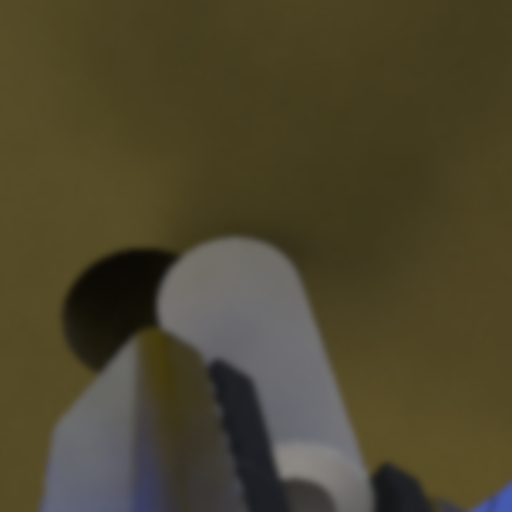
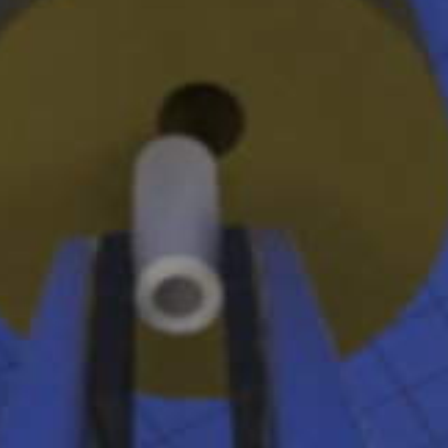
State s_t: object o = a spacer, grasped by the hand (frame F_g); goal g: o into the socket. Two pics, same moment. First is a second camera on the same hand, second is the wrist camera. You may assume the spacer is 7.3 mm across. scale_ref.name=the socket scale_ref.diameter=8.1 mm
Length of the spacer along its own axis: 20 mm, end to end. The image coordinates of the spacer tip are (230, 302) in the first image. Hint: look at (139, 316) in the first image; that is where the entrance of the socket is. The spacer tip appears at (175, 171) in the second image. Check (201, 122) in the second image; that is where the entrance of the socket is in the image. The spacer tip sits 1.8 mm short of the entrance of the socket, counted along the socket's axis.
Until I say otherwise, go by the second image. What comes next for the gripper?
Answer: Move the spacer 2.4 mm right and 4.0 mm toward the camera. Then guide it straight in.
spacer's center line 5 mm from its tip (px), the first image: (242, 348)
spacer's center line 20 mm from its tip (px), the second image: (178, 295)
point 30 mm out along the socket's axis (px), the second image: (207, 309)
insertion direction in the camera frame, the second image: [-0.19, -0.48, 0.86]
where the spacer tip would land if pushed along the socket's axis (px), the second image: (175, 162)
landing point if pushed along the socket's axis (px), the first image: (226, 286)
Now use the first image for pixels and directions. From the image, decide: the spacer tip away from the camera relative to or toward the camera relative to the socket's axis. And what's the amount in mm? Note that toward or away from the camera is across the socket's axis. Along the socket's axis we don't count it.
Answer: toward, 0.6 mm
